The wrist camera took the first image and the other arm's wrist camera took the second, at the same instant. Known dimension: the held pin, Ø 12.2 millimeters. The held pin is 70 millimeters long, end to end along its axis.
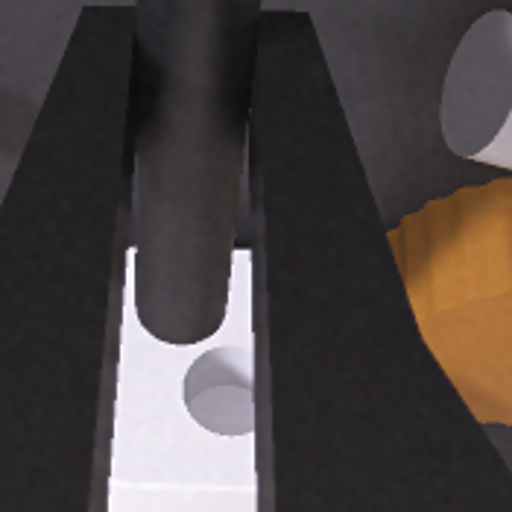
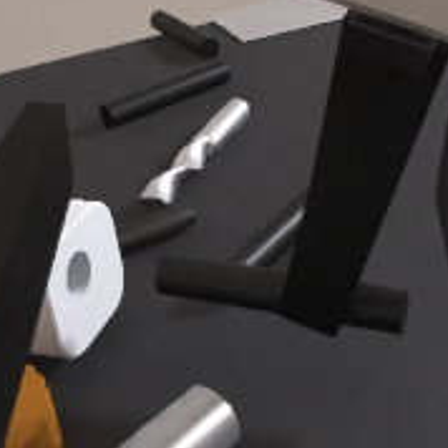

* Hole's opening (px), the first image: [230, 390]
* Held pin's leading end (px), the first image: [181, 304]
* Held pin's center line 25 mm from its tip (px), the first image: [187, 197]
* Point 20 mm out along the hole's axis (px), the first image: [236, 330]
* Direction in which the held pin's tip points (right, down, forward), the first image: [-0.03, 0.58, 0.82]
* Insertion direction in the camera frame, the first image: [-0.01, 0.53, 0.85]
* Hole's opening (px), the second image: [78, 274]
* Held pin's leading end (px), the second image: [164, 273]
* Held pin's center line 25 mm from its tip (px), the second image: [245, 286]
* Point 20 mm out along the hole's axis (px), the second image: [140, 280]
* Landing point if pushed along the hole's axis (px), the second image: [91, 266]
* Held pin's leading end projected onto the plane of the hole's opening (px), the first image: [179, 376]

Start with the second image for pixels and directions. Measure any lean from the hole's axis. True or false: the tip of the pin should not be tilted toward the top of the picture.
True

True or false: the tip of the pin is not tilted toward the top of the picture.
False

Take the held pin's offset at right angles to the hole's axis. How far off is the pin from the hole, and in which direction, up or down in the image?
2.9 mm up

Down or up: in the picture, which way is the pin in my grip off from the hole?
up

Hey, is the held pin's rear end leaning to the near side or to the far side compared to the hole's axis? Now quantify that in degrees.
1.2 deg to the far side

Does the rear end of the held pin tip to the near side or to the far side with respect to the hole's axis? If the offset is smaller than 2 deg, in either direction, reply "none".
none

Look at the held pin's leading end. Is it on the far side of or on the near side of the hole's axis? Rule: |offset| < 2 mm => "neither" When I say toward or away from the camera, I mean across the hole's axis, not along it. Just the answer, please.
Far side

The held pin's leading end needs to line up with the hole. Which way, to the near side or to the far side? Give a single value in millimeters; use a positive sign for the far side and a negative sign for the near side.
-7.1
